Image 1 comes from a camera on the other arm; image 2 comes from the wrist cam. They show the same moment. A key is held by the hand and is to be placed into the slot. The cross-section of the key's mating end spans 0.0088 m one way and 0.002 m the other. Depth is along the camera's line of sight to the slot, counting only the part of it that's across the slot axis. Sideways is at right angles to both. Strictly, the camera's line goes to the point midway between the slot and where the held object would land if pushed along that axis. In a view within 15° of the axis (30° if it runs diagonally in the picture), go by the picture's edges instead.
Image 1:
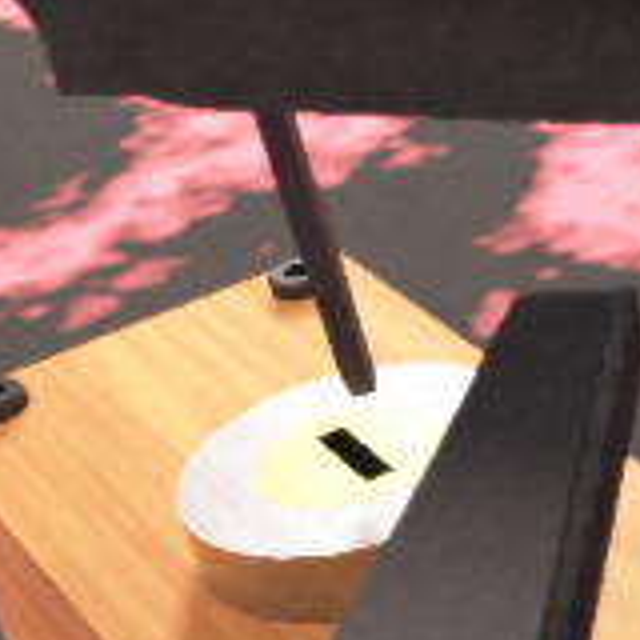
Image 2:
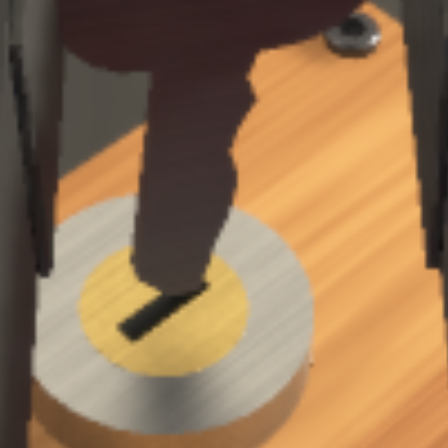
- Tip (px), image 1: (365,388)
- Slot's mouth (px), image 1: (355,454)
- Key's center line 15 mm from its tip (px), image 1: (305,205)
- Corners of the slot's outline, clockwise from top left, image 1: (313,438), (343,425), (397,470), (367,484)
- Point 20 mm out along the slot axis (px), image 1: (285,218)
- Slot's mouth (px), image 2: (163,306)
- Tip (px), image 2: (180,285)
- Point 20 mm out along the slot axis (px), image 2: (169,150)
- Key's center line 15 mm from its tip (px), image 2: (196,157)
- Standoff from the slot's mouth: 4.9 mm
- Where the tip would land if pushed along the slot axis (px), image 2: (178,321)
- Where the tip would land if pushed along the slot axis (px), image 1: (380,444)
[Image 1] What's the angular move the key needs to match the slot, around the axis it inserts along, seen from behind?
23 degrees counterclockwise
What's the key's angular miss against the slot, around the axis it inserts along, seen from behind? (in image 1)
23 degrees clockwise
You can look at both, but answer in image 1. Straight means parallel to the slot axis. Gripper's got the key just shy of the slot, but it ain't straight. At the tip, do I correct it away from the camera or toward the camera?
Away
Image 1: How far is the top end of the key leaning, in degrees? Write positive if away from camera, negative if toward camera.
+5°
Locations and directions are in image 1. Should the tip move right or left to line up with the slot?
Left
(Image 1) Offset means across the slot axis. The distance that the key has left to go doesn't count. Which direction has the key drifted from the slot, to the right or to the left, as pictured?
It has drifted to the right.
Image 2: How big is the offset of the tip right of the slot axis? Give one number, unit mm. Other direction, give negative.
+1.3
